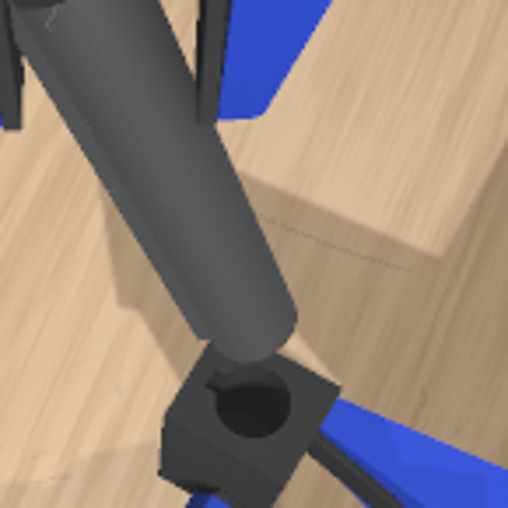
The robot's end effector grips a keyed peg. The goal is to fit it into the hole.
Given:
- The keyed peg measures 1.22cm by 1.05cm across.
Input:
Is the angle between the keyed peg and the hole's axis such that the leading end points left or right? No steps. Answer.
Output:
Right

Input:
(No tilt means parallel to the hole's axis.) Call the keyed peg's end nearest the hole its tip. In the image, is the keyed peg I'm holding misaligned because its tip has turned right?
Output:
Yes

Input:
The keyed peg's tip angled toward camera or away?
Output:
toward

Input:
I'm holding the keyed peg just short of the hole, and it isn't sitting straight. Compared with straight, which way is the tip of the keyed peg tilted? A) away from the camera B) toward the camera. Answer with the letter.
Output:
B

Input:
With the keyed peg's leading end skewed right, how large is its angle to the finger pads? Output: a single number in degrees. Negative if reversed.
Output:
23

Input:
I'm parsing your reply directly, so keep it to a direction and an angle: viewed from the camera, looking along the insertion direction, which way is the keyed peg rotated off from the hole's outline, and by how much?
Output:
counterclockwise 25°
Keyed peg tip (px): [254, 324]
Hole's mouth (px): [253, 401]
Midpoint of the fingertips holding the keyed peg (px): [109, 98]
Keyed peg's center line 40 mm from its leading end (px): [114, 55]
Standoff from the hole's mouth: 24.4 mm
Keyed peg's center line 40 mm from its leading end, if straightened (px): [313, 123]
